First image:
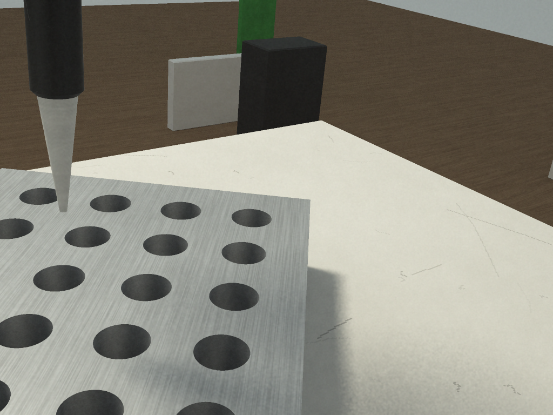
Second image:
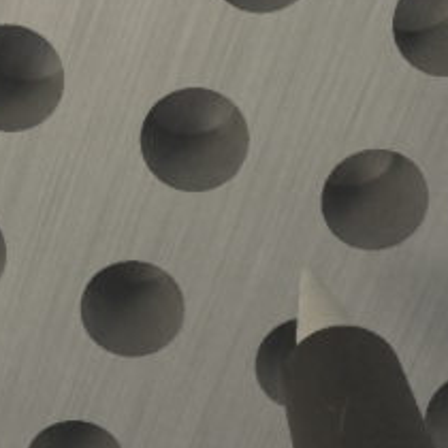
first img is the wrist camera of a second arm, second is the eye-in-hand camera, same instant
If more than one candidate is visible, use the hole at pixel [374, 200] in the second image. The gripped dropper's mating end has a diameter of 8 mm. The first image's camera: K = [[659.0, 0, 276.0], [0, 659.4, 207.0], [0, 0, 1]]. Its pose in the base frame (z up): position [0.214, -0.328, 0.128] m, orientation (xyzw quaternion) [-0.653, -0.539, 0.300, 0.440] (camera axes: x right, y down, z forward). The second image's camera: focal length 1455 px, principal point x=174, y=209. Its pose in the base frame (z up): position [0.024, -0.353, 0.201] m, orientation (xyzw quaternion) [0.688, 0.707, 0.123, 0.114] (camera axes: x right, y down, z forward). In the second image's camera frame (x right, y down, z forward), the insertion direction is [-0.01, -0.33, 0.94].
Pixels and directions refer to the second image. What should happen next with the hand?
Move the gripped dropper 10 mm right and 7 mm farther from the camera. Then slide it straight in.
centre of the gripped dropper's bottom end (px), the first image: x=63, y=210
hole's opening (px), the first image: x=122, y=341
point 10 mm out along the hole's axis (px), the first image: x=121, y=306
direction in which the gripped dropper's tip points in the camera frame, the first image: [-0.08, 0.91, 0.40]
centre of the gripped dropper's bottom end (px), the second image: x=308, y=274
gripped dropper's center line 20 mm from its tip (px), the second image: x=332, y=350
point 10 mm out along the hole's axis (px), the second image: x=386, y=227
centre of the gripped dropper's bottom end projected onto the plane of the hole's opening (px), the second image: x=283, y=174
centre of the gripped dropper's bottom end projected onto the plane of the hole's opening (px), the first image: x=71, y=337
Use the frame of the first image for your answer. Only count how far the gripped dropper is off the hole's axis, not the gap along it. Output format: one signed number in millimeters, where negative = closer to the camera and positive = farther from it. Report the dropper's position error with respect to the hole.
3
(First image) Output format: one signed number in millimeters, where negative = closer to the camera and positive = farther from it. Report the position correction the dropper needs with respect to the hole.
-3
